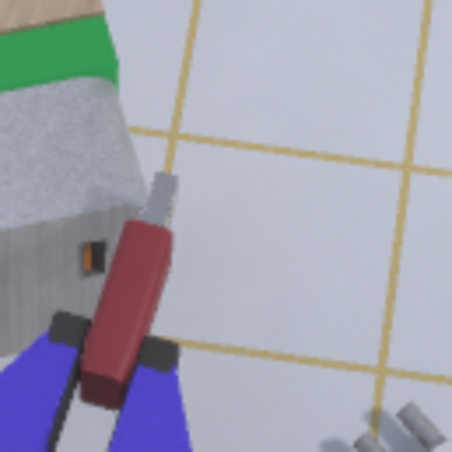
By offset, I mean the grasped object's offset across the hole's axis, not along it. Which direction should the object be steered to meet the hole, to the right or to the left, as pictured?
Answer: It should be steered to the left.
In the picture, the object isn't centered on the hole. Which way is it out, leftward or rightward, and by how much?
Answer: Rightward, 17 mm
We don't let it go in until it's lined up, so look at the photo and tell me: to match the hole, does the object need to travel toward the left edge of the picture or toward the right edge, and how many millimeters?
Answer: Toward the left edge, 17 mm
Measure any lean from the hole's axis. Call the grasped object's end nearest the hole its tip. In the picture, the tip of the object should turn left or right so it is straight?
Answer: left
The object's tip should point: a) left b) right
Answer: a
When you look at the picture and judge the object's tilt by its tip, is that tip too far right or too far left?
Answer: The tip is too far right.
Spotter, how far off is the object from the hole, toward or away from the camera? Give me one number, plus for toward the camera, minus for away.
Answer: +21 mm
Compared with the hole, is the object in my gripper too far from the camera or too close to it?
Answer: It's too close to the camera.
